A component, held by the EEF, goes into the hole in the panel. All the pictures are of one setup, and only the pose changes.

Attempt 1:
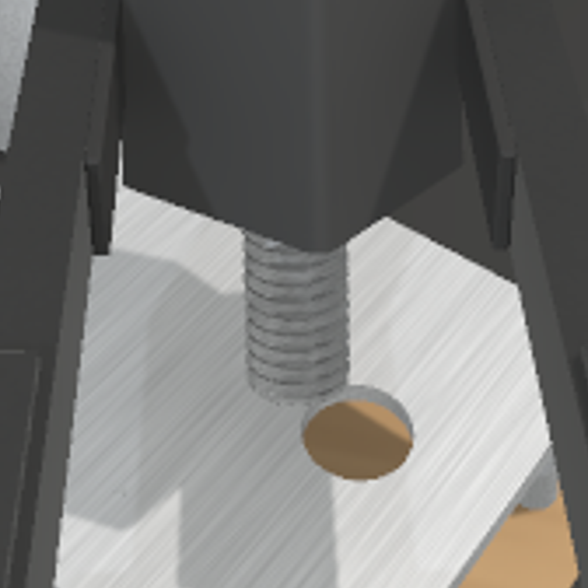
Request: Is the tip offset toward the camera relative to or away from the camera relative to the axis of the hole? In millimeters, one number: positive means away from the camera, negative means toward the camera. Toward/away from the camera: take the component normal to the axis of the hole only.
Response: 2.3
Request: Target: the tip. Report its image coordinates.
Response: (298, 378)
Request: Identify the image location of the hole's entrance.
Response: (357, 431)
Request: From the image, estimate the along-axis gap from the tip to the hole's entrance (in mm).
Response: 4.1

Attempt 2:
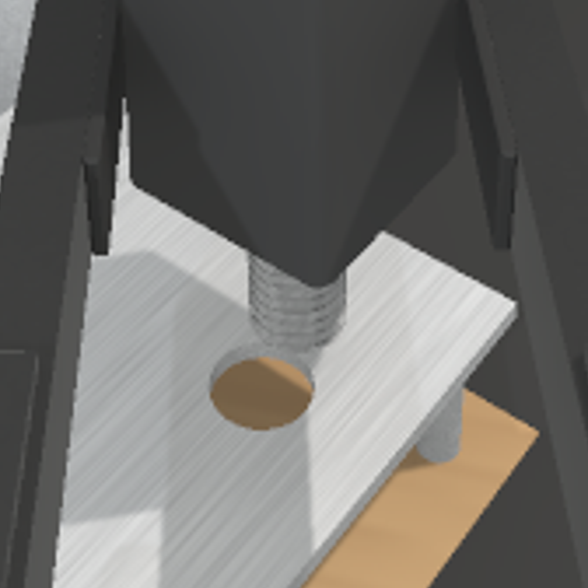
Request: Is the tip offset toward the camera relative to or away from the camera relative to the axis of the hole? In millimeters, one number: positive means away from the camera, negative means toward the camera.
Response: 5.4
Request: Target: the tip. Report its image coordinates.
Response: (297, 317)
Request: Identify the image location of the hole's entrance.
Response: (261, 385)
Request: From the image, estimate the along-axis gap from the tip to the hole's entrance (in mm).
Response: 3.4

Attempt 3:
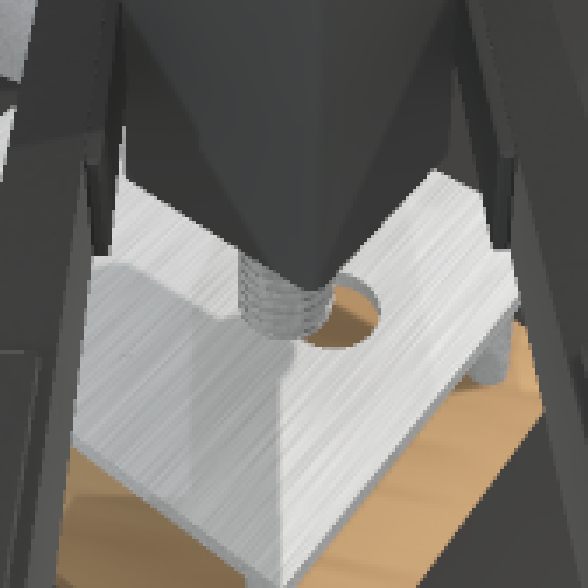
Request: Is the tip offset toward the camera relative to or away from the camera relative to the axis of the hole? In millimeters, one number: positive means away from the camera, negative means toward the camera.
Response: -4.8
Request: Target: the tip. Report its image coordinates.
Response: (285, 303)
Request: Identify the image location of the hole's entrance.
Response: (331, 308)
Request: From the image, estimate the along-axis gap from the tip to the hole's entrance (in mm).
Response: 6.1

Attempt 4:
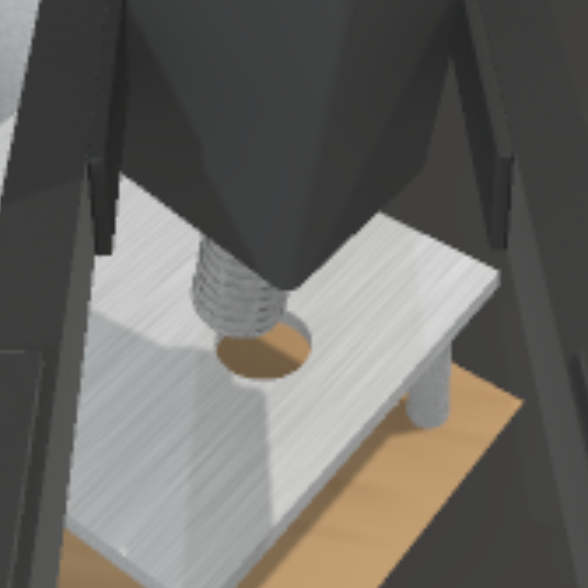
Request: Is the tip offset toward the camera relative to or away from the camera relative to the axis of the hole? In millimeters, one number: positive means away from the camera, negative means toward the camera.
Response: -3.8
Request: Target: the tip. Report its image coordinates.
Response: (237, 301)
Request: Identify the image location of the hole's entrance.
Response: (263, 342)
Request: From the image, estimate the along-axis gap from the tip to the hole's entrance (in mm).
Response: 9.5

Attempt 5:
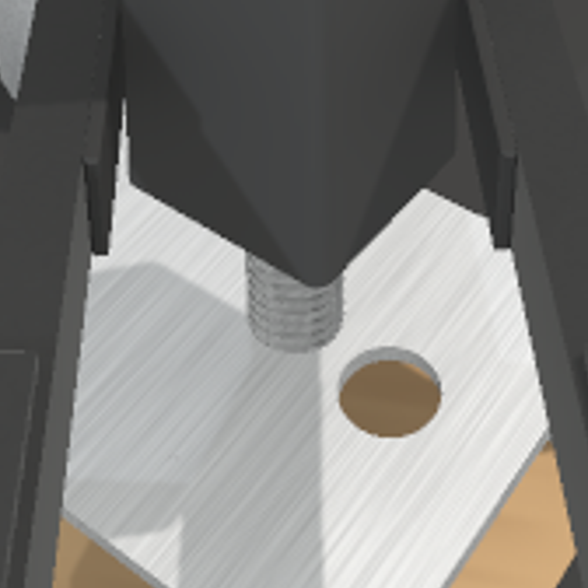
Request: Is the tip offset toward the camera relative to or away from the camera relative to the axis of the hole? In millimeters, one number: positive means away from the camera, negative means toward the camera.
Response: 4.6
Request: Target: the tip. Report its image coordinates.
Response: (295, 318)
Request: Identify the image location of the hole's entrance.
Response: (389, 391)
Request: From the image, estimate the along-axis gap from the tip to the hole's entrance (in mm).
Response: 6.4

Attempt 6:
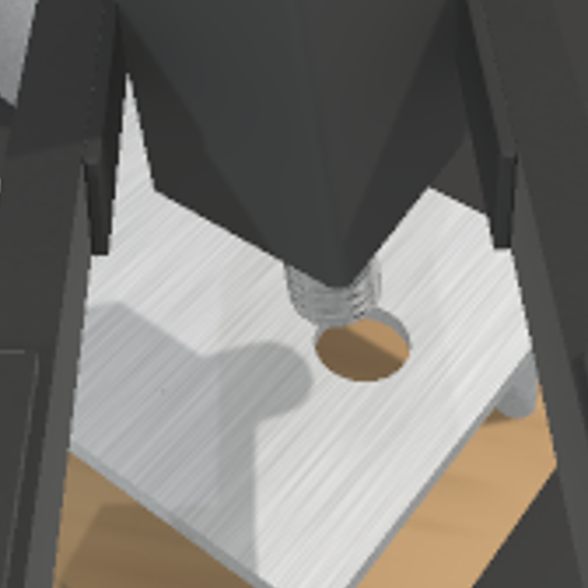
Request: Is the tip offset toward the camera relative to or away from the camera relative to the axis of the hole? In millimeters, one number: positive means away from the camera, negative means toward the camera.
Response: -3.1
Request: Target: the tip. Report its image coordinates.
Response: (335, 289)
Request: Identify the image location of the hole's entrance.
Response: (362, 342)
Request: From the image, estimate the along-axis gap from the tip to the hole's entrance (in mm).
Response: 11.1

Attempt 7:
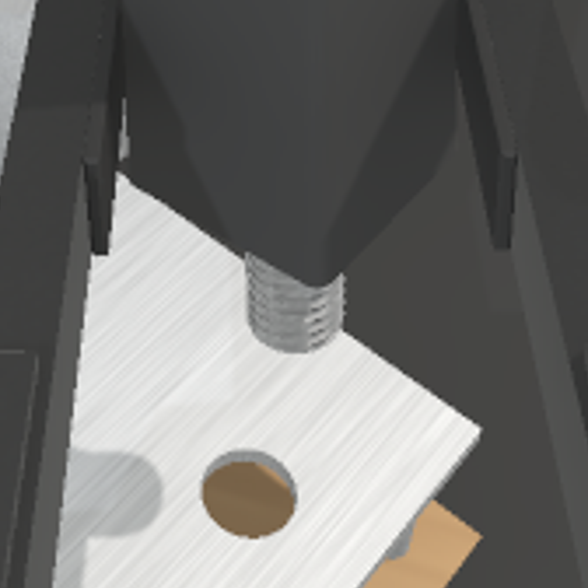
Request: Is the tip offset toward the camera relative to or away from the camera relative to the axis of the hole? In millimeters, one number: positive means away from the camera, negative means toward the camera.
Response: 2.6
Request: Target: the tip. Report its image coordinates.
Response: (295, 318)
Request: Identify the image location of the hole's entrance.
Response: (248, 492)
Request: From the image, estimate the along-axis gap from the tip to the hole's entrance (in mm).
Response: 25.5

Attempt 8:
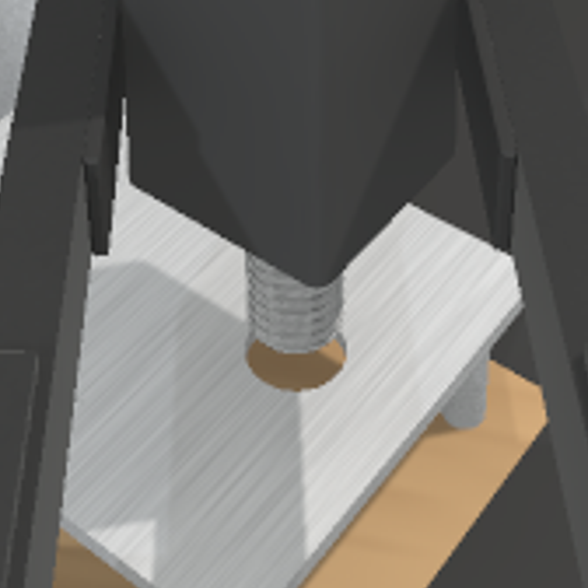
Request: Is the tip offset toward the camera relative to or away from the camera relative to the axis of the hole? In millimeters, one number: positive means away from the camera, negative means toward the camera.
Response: 0.0
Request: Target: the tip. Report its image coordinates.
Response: (295, 318)
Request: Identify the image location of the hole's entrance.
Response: (295, 349)
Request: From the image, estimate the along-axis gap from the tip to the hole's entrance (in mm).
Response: 4.4
